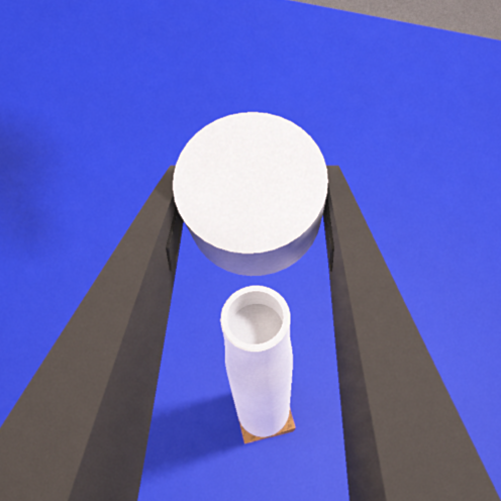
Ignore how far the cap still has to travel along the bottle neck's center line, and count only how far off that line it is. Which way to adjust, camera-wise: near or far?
Far.
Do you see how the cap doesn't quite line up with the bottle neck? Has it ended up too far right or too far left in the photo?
It's ended up too far right.
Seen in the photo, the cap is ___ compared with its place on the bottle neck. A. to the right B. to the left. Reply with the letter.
A
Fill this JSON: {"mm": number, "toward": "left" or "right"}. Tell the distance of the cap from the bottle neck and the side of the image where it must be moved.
{"mm": 2.0, "toward": "left"}
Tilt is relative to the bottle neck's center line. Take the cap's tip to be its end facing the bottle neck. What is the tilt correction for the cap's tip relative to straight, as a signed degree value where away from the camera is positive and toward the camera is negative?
-12°
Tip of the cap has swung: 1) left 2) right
2
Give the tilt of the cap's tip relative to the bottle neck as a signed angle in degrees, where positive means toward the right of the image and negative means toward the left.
+2°
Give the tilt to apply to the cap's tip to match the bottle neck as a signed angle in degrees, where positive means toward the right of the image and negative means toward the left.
-2°
